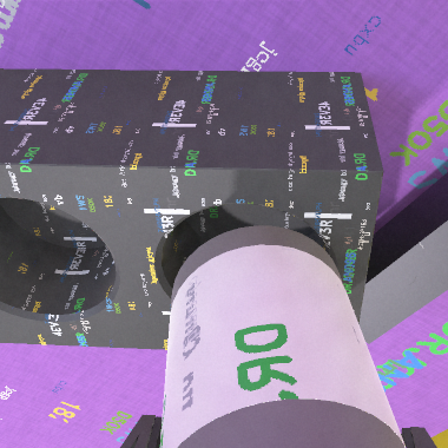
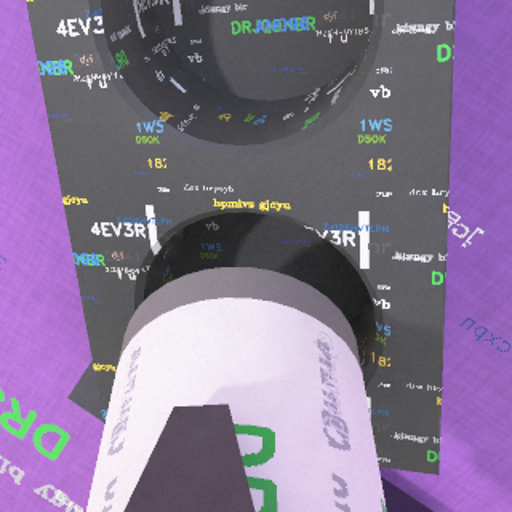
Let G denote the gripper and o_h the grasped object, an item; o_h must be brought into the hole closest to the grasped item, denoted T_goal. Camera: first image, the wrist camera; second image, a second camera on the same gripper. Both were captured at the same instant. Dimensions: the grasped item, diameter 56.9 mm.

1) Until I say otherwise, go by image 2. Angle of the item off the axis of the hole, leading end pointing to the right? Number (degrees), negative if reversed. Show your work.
Leading end at (238, 354)
20 mm back along its center line: (237, 418)
If it were straight, that would be at (218, 407)
The difference has a component of 21.6 px to the right
At about 4.58 px/mm, that's 21.6 / 4.58 = 4.7 mm
Its back end leans asin(4.7 / 20) = 14° that way, so its leading end points to the left
Final answer: -14
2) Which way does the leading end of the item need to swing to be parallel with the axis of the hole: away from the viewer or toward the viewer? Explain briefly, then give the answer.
Leading end at (238, 354)
20 mm back along its center line: (237, 418)
If it were straight, that would be at (218, 407)
The difference has a component of 4.1 px away from the viewer
At about 3.42 px/mm, that's 4.1 / 3.42 = 1.2 mm
Its back end leans asin(1.2 / 20) = 3° that way, so its leading end points toward the viewer
Final answer: away
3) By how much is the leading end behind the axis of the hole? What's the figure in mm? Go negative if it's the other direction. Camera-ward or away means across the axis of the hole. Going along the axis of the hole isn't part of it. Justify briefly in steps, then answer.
Image 2: leading end at (238, 354), hole at (253, 323)
Image 1: leading end at (256, 294), hole at (245, 272)
Let g be the gap along the axis, d the offset away from image 2's camera, and s the offset to the right in image 2
s ≈ -0.5 mm
In image 2 it looks 8.4 mm out along the axis: 0.59 g + 0.81 d = 8.4
In image 1 it looks 4.4 mm across the axis (right is positive): 0.96 d + 0.29 s = 4.4
Solving: g = 7.7 mm, d = 4.7 mm
Final answer: 4.7
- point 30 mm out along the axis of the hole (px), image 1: (239, 347)
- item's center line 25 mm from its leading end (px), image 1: (264, 348)
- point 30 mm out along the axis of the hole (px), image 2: (224, 400)
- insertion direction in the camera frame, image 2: [0.30, -0.40, 0.87]
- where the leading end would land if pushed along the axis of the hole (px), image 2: (245, 336)
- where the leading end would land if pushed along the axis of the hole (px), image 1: (257, 277)
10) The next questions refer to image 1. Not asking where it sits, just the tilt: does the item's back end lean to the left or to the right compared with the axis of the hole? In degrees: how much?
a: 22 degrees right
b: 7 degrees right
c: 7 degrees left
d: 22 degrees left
b
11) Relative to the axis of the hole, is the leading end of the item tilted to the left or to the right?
left
